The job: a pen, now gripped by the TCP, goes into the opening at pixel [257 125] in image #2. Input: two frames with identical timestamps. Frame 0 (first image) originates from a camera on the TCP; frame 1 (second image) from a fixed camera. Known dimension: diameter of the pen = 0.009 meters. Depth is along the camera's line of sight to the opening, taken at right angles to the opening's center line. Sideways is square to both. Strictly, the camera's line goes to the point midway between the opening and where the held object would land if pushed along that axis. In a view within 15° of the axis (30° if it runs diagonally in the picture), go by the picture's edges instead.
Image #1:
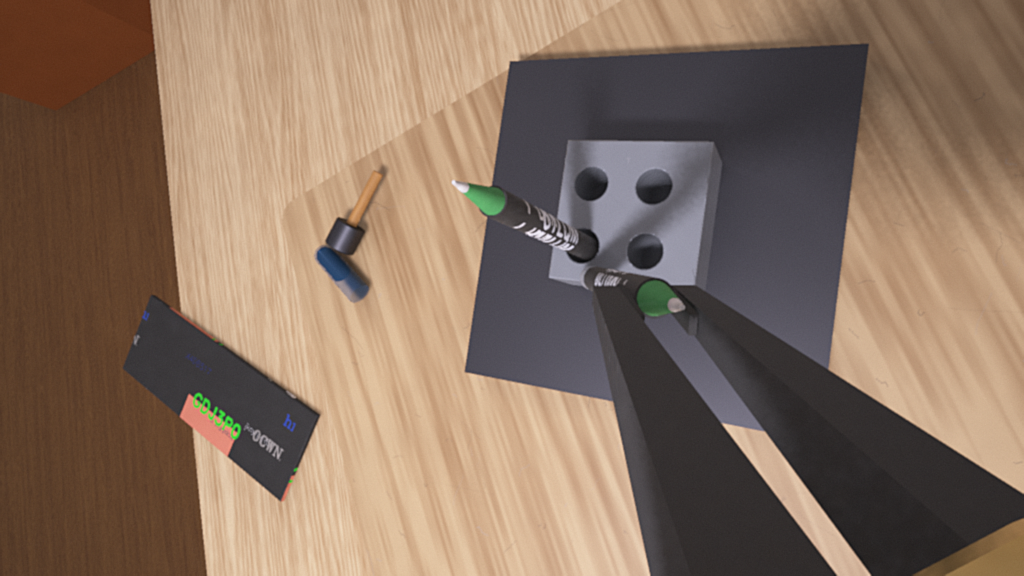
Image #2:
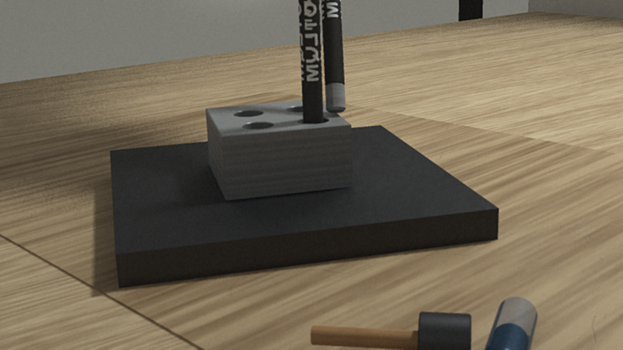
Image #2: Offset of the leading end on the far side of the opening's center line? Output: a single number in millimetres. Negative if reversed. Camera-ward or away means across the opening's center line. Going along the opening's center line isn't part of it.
13.6
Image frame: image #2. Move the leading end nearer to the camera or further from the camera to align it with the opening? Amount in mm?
13.6 mm nearer
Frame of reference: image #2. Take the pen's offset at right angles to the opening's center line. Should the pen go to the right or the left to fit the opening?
It should go to the left.
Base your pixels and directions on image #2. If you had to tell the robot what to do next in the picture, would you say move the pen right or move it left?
I'd say move it left.
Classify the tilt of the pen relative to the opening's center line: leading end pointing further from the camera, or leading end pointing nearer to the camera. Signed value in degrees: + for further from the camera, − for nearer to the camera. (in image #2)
-27
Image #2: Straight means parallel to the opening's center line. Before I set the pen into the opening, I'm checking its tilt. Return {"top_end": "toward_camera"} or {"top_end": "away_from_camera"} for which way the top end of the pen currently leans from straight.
{"top_end": "away_from_camera"}
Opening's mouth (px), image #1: [590, 183]
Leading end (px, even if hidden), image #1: [591, 277]
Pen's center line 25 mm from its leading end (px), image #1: [601, 280]
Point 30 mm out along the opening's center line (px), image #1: [564, 162]
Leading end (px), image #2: [336, 111]
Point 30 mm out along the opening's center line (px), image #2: [253, 56]
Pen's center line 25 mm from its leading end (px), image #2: [333, 57]
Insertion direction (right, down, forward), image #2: [0.04, 0.96, 0.29]
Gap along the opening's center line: 1.7 mm
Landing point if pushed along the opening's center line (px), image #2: [336, 115]
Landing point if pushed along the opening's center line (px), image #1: [592, 277]
